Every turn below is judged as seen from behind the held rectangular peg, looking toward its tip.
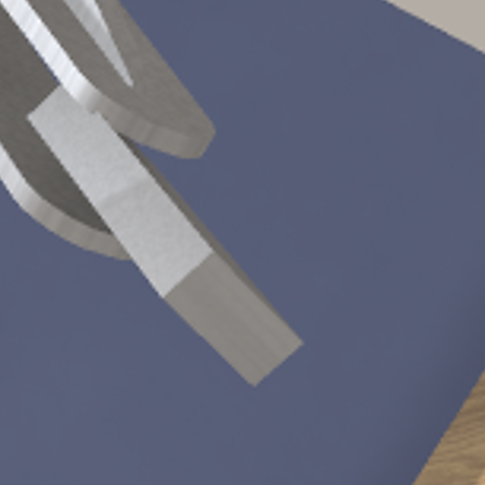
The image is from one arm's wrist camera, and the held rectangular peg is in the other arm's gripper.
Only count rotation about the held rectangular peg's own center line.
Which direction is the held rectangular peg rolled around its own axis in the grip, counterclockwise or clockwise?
counterclockwise
